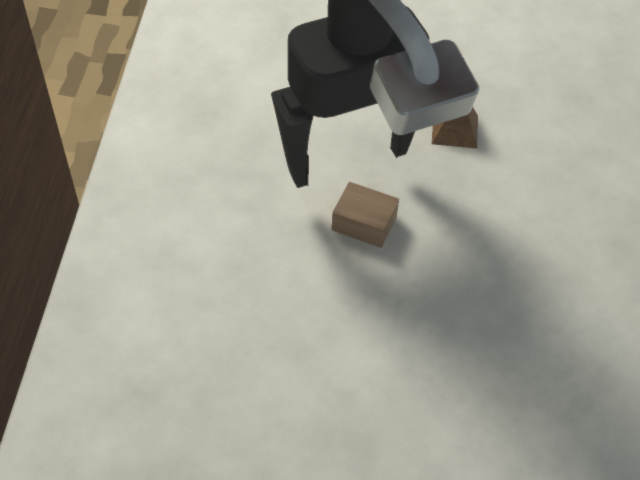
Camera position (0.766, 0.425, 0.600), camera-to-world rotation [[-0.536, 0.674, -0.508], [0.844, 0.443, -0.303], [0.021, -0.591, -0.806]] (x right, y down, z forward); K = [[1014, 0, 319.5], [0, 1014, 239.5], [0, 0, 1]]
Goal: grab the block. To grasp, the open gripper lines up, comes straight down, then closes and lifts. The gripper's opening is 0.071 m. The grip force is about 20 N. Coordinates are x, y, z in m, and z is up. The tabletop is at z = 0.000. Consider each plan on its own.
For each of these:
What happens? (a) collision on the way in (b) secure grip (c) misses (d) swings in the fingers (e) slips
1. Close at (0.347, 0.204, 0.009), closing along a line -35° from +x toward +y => e
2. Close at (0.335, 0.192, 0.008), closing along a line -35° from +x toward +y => c
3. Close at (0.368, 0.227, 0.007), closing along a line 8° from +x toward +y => b
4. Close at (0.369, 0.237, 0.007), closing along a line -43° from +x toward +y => e
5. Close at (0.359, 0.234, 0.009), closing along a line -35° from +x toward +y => e
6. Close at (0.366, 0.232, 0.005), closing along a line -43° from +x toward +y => e
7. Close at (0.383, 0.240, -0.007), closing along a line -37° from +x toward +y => a
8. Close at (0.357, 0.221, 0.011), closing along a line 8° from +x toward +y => b
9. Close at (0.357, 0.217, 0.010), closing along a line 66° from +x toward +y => b
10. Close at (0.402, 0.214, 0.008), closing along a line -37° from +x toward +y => a
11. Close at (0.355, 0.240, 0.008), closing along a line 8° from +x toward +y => b
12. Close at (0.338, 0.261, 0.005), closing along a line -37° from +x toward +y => a
